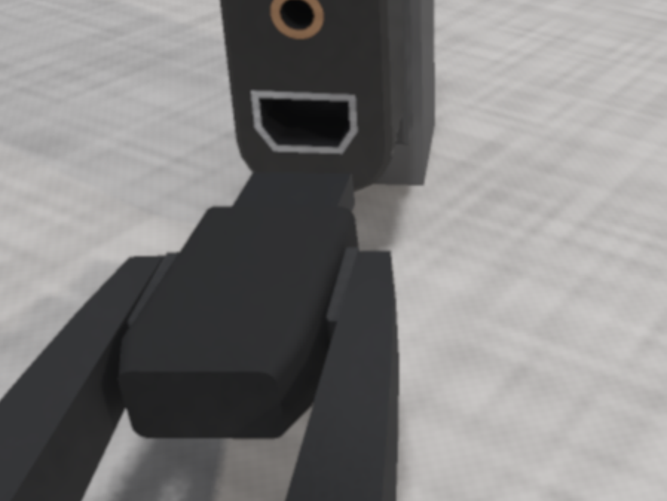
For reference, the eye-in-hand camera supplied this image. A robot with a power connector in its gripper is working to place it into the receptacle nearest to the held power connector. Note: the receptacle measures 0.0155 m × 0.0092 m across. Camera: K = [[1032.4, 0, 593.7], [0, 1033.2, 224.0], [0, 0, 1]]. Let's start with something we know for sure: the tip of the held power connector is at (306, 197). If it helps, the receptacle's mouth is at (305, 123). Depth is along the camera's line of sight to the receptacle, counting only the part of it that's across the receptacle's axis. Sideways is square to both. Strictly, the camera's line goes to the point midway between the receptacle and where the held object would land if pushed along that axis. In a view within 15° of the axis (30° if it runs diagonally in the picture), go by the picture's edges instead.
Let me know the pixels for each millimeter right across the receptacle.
5.9
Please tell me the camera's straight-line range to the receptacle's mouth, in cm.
19.0 cm
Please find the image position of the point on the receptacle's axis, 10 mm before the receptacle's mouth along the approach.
(294, 148)
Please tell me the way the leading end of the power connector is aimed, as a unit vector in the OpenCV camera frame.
[0.00, -0.50, 0.86]
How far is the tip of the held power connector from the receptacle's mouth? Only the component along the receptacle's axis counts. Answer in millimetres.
26.5 mm
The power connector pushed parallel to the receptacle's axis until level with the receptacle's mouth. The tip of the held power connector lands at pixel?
(333, 124)
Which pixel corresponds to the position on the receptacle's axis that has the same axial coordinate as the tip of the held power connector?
(274, 195)
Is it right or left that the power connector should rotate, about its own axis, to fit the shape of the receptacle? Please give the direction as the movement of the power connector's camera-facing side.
right
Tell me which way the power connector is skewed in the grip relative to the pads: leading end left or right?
right
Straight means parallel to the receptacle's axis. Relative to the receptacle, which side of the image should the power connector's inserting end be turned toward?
Left
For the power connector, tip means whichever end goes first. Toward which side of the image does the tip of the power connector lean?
Right
